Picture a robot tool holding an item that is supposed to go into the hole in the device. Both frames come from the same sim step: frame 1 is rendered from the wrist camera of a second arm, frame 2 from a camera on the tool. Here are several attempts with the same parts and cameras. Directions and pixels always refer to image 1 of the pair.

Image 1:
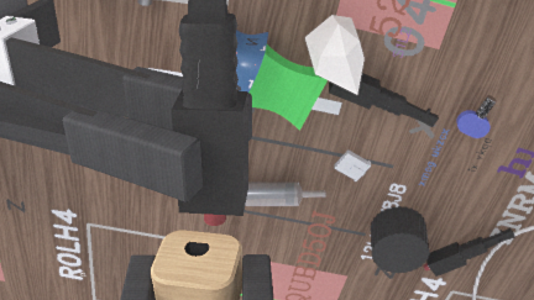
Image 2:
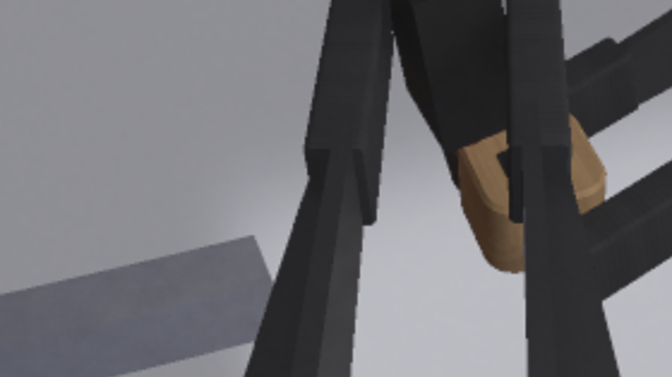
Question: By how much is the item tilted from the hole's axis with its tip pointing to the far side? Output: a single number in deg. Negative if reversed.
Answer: -6.1

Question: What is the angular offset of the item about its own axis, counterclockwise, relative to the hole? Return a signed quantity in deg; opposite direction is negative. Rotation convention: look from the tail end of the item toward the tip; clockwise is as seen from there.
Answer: +4.5

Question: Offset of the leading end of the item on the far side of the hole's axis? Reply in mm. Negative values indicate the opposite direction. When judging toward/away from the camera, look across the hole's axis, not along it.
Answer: +5.2
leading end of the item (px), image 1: x=215, y=220
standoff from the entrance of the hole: 5.5 mm

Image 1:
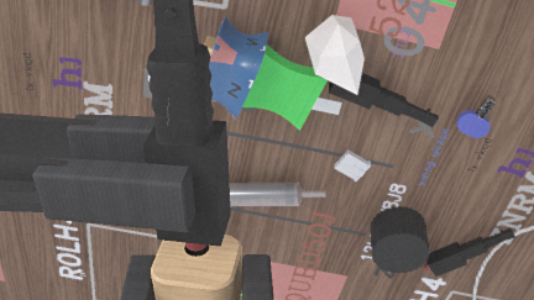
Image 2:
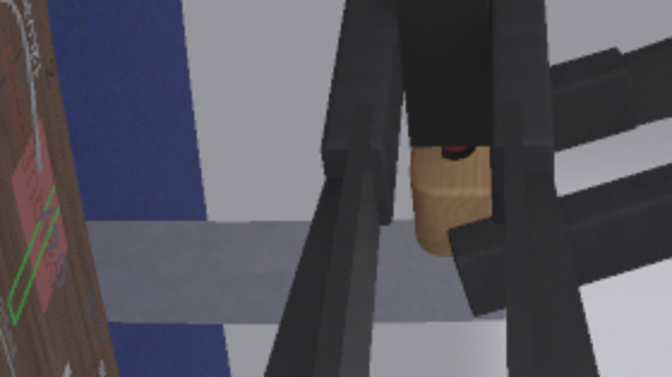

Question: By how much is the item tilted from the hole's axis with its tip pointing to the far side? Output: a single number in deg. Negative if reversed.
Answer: 0.0

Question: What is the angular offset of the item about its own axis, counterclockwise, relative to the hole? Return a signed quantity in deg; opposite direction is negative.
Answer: 0.0

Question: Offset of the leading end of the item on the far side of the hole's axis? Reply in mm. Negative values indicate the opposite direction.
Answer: 0.0
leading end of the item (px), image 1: x=196, y=243
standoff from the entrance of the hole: 1.6 mm

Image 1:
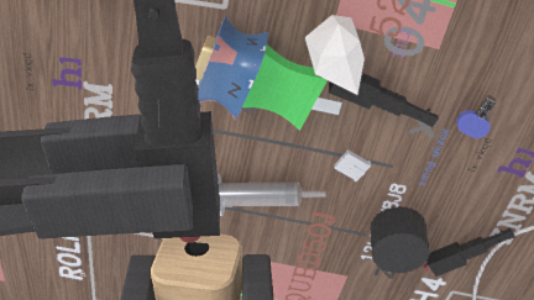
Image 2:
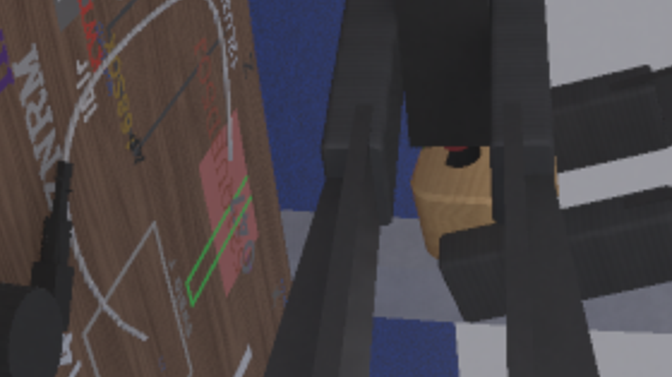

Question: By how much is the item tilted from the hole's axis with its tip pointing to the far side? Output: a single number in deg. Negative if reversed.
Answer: +5.4

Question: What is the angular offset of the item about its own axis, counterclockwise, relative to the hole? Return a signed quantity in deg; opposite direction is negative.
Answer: +11.6

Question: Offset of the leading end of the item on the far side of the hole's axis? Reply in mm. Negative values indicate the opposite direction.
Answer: +0.5
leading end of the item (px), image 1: x=190, y=234
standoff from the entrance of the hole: 4.8 mm

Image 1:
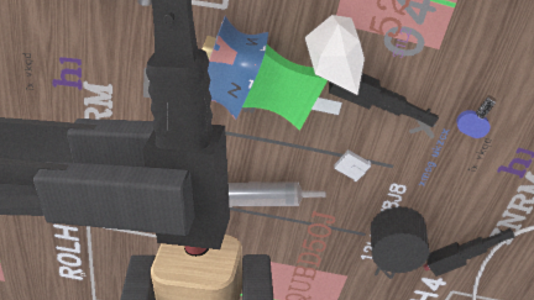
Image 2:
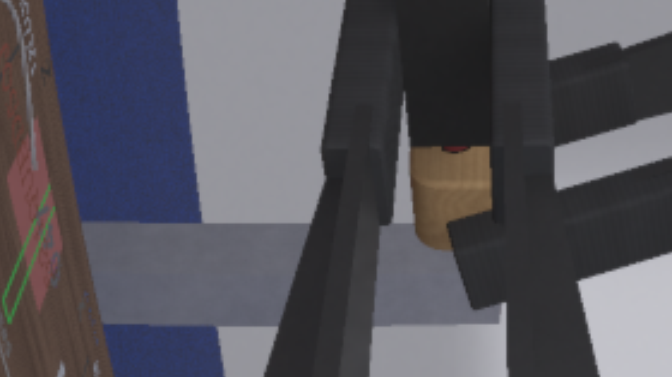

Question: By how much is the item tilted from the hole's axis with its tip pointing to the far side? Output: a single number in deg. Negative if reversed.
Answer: -0.4

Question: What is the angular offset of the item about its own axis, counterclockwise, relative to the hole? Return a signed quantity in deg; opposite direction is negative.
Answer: 0.0

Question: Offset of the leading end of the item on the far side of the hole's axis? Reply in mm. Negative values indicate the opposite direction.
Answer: +0.1
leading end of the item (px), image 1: x=196, y=247
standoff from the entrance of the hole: 0.2 mm
